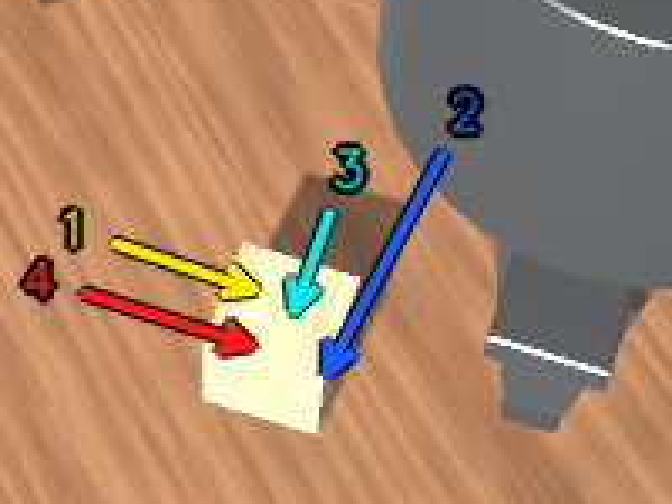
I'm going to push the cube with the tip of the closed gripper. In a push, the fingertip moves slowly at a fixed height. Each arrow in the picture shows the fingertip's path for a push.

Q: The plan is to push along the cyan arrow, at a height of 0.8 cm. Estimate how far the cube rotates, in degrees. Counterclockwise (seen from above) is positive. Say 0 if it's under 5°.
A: 0
